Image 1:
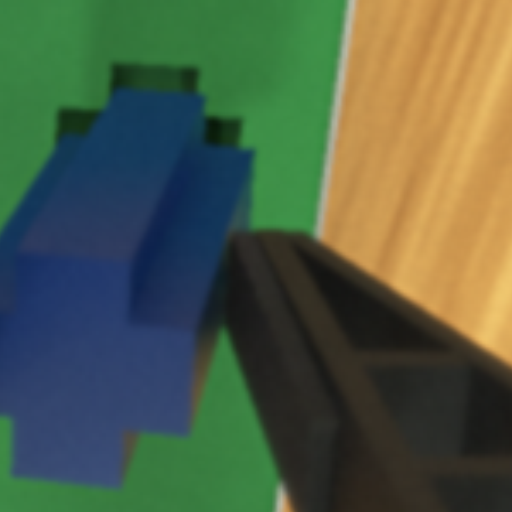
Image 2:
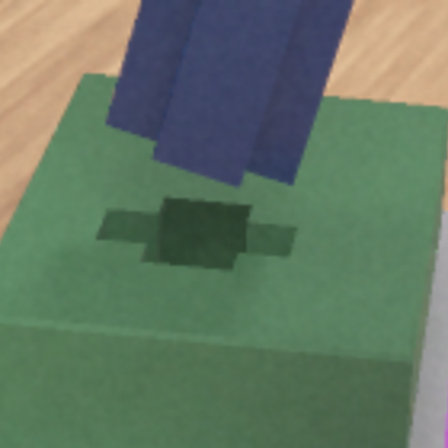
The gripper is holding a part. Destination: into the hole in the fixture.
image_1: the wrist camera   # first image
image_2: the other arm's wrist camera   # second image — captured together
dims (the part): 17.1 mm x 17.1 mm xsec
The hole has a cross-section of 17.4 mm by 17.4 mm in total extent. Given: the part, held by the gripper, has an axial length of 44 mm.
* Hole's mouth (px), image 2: (197, 232)
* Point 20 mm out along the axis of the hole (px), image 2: (207, 12)
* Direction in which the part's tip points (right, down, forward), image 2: [-0.33, 0.80, 0.50]
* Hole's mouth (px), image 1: (146, 154)

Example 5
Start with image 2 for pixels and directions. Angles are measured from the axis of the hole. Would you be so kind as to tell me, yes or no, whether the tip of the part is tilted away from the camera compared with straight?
Yes

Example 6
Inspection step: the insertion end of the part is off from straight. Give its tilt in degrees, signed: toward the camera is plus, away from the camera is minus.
-2°
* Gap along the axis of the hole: 0.9 cm
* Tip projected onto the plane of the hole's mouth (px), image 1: (146, 154)
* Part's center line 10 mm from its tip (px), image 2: (235, 35)
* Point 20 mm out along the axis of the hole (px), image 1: (171, 228)
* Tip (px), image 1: (156, 184)
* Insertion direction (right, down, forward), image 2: [-0.08, 0.86, 0.51]

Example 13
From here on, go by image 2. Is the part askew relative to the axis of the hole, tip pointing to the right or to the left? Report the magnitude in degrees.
Left, 14°

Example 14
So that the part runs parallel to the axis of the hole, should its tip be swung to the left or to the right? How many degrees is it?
Right, 14°
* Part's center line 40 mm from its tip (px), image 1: (78, 351)
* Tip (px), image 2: (201, 140)
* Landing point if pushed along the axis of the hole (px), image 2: (197, 232)
